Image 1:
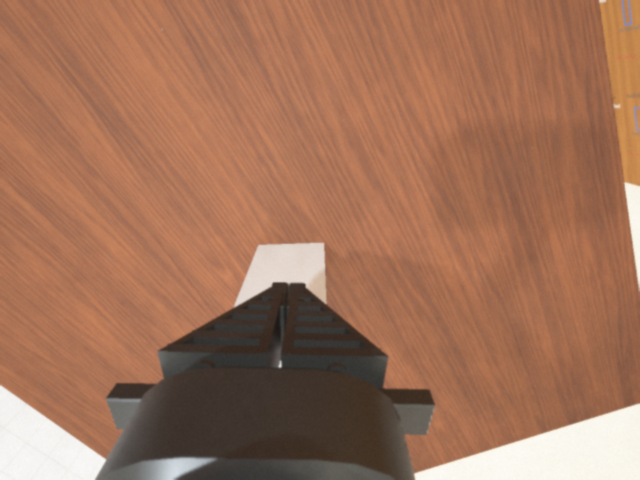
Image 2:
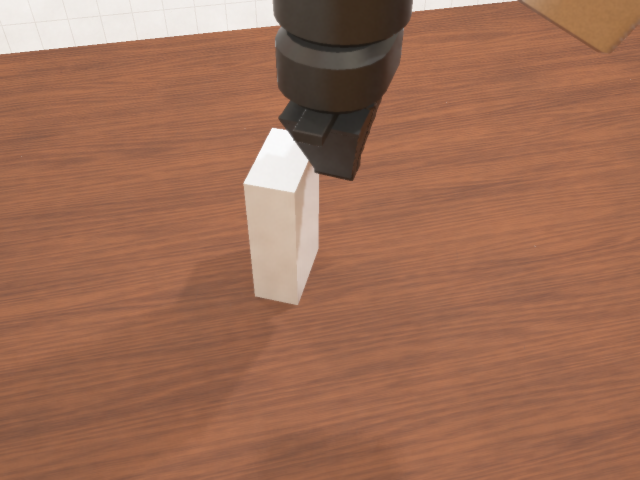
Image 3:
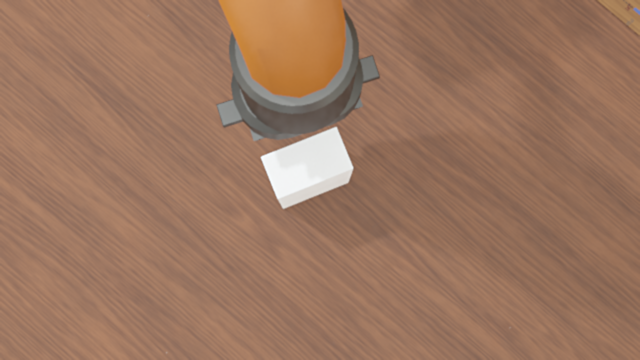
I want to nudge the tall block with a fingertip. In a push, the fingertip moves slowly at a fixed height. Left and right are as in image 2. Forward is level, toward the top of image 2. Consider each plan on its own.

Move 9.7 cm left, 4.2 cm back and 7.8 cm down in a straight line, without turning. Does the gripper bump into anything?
Yes.

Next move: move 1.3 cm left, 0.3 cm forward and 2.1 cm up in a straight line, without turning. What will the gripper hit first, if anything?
Nothing

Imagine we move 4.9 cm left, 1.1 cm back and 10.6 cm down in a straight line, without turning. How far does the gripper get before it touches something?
About 1.6 cm
